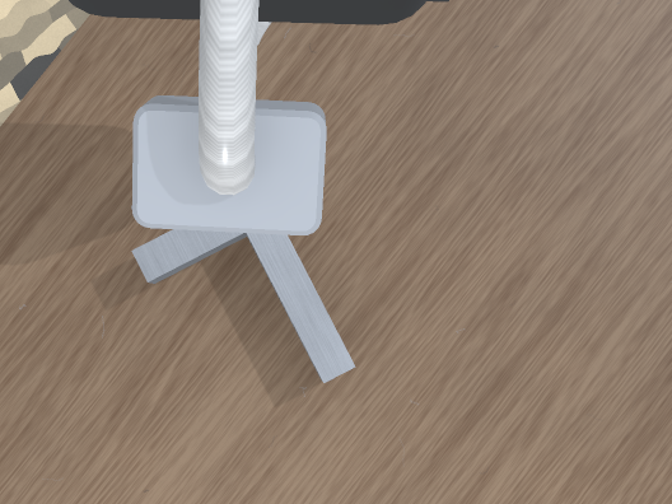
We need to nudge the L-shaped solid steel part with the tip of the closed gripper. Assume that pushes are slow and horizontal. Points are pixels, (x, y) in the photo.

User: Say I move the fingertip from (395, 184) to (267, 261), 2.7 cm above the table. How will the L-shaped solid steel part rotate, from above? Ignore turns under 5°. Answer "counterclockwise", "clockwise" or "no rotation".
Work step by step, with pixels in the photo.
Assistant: In the photo, it goes mostly left.
The center of mass is at (256, 269).
The push's line passes through the center of mass.
Pushing left, through the center of mass, slides it with almost no turn.
Answer: no rotation
